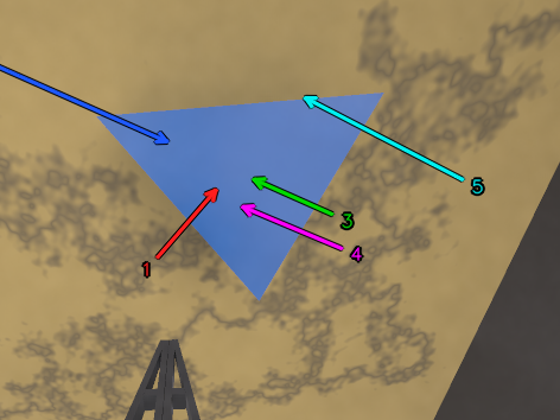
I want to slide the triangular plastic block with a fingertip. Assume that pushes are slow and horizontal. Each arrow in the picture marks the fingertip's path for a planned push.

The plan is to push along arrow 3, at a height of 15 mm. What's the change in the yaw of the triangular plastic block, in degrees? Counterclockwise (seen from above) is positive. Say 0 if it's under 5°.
0

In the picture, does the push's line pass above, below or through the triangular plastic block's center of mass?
Through it

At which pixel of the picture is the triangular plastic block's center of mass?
(236, 172)

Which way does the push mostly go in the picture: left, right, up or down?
left
